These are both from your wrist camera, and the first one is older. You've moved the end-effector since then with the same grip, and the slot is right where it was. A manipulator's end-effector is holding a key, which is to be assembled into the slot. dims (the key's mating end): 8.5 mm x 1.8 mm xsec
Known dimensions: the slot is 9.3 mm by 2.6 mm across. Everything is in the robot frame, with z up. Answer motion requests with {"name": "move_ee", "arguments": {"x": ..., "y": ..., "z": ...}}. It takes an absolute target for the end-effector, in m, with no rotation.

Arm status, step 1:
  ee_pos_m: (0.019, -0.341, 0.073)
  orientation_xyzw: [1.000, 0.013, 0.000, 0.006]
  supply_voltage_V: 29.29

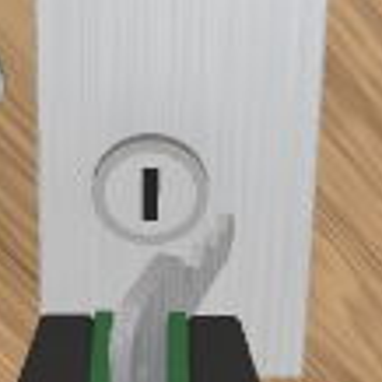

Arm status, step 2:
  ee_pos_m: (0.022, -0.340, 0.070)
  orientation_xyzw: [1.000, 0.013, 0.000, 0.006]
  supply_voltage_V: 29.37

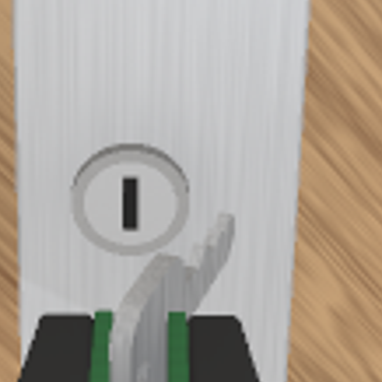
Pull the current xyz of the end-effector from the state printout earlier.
(0.022, -0.340, 0.070)
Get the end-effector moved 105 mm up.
{"name": "move_ee", "arguments": {"x": 0.022, "y": -0.340, "z": 0.175}}
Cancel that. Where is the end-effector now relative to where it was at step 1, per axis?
(0.003, 0.001, -0.003)
